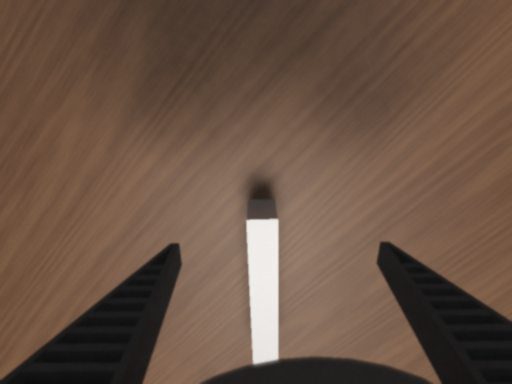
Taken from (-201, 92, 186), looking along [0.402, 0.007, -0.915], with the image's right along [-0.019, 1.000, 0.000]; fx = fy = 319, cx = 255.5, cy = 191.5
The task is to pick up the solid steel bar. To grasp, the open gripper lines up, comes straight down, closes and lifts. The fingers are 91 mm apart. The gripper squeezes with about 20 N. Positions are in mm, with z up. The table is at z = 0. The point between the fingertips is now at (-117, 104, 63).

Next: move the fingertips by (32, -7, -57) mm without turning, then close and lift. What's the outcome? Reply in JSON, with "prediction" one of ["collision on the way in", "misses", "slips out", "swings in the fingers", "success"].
{"prediction": "success"}

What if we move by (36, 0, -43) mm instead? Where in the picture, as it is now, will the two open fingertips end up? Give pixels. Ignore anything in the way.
(199, 261) and (344, 260)

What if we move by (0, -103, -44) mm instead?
(21, 207) and (176, 206)

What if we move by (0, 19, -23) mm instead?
(226, 229) and (399, 228)

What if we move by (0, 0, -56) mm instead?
(199, 202) and (345, 200)
